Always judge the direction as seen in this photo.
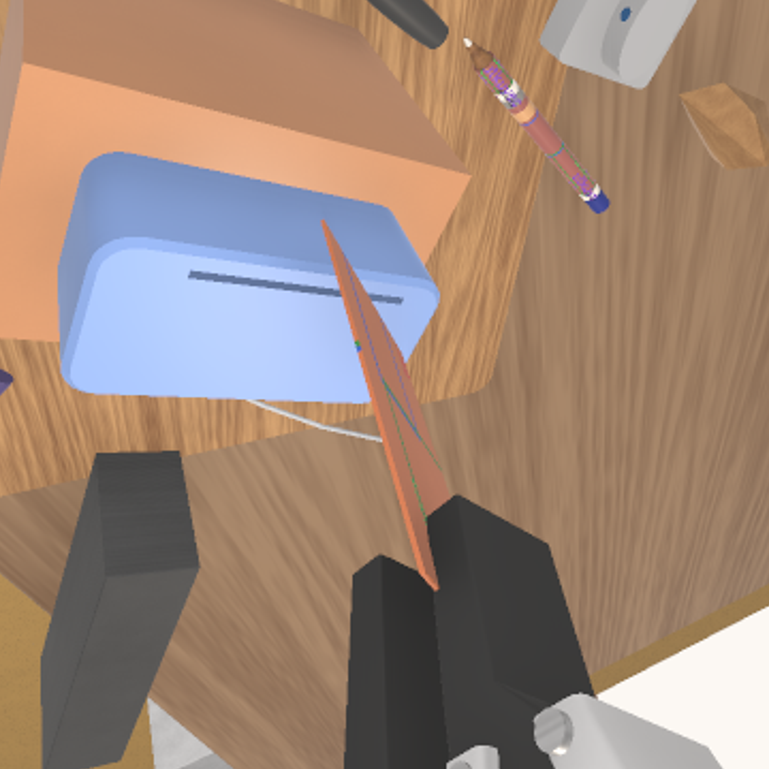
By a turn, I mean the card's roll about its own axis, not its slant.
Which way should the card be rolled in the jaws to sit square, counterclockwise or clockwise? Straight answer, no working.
Counterclockwise
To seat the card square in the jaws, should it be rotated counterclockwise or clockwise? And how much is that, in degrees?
Counterclockwise, 28°
